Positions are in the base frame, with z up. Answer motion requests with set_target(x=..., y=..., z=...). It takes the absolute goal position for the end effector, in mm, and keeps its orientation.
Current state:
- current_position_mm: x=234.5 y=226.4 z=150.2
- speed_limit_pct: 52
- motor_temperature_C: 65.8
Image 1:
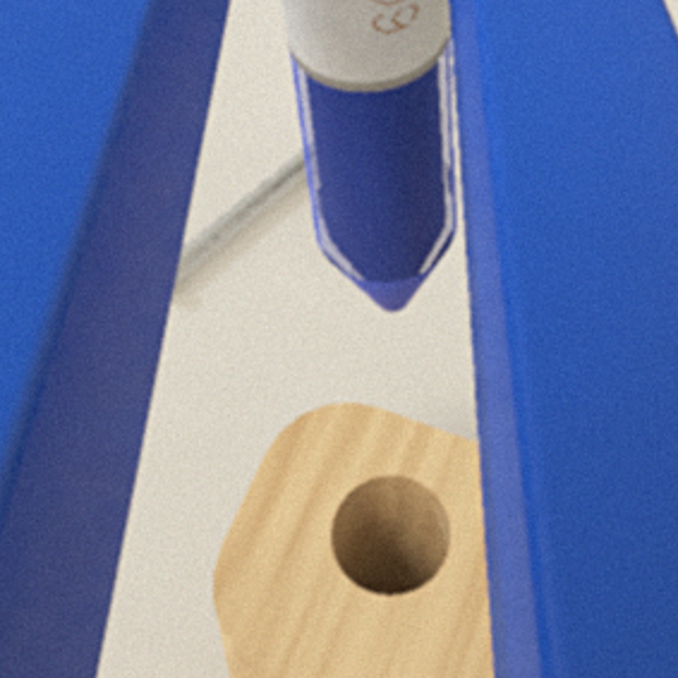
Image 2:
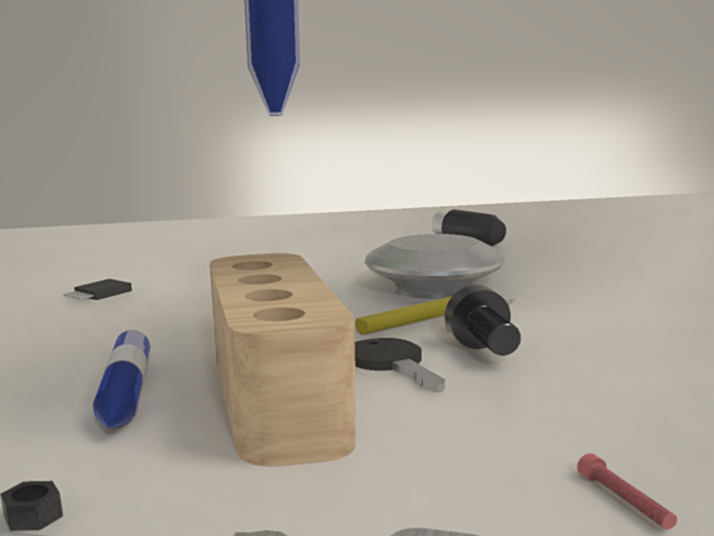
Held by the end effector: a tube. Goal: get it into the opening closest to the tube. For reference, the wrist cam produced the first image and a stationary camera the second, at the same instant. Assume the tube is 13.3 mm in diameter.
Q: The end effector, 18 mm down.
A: set_target(x=234.5, y=226.4, z=132.2)

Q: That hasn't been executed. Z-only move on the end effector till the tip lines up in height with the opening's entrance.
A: set_target(x=234.5, y=226.4, z=97.7)

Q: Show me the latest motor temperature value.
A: 65.8 C
